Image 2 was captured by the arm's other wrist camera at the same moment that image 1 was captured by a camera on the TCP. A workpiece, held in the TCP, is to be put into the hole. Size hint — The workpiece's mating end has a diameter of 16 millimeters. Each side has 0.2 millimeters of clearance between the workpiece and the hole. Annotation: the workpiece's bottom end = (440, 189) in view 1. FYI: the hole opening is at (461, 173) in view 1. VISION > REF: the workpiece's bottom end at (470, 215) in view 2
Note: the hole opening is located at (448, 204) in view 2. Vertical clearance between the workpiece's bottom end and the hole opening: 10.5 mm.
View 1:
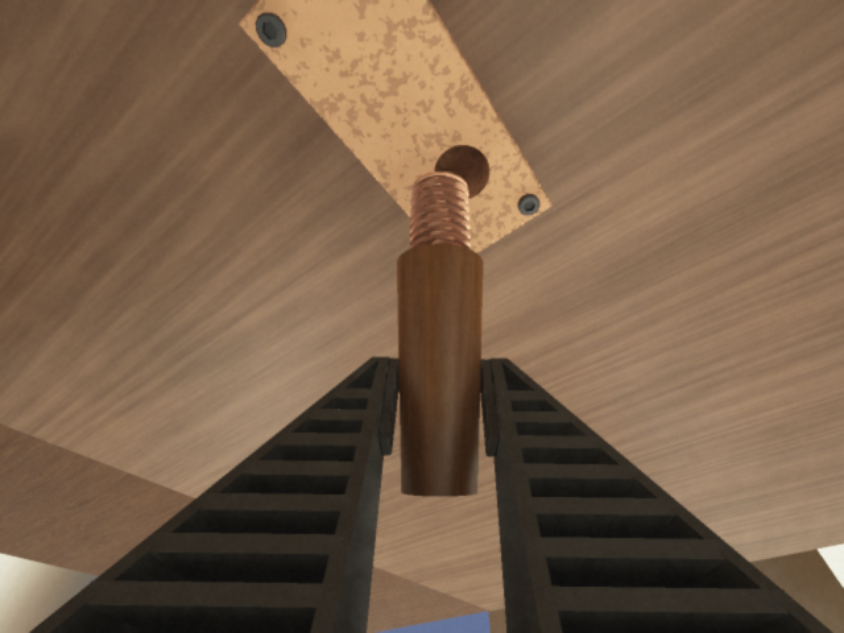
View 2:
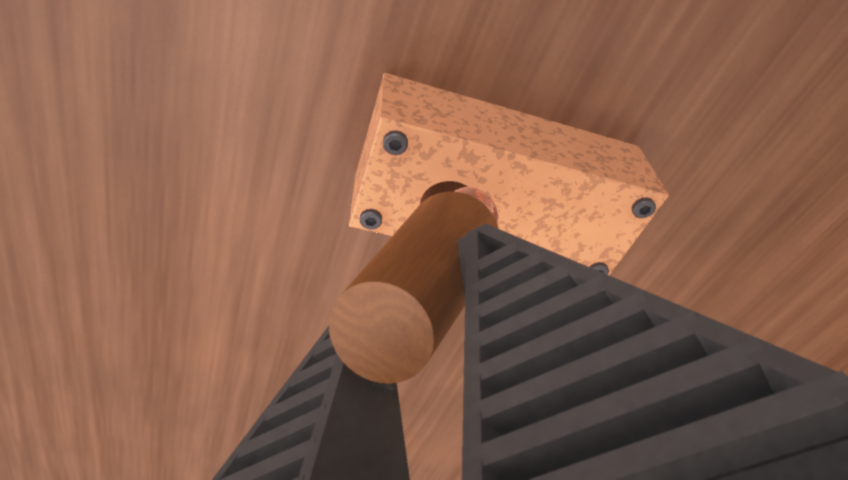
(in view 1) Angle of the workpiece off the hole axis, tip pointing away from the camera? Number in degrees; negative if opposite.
-29

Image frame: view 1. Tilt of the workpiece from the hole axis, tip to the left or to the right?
Right
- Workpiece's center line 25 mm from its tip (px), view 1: (440, 272)
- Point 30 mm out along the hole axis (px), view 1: (469, 222)
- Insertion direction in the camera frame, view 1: [-0.02, -0.65, 0.76]
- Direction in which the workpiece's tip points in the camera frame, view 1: [0.00, -0.94, 0.35]
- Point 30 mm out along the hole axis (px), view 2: (455, 277)
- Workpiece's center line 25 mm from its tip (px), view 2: (451, 240)
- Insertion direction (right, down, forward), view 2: [-0.02, -0.65, 0.76]
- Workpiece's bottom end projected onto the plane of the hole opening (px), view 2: (466, 192)
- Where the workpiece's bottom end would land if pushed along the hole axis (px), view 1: (439, 175)
